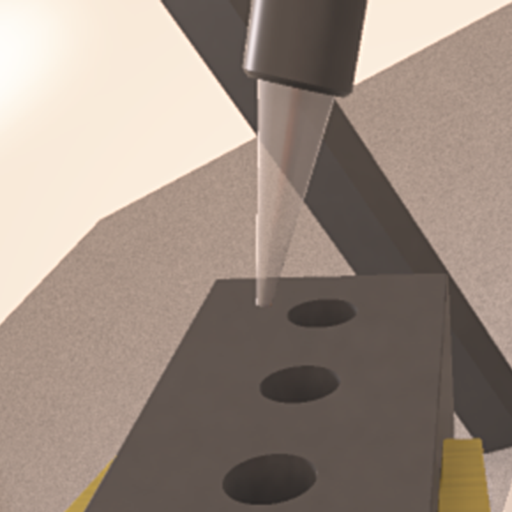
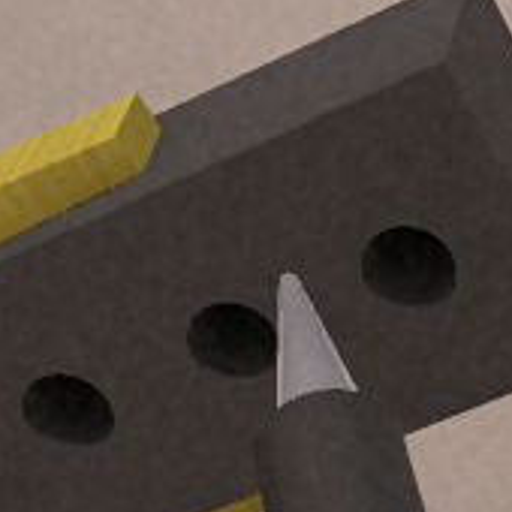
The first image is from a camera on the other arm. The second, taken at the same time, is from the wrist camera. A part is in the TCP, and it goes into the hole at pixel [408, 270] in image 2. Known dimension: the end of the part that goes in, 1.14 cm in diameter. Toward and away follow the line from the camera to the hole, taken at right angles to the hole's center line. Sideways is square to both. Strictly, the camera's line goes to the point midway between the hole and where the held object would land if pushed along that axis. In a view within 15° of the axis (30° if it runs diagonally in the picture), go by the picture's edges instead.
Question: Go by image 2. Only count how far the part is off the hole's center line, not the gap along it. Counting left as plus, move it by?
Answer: -13 mm
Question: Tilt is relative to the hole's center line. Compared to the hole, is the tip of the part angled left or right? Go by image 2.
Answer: Left.
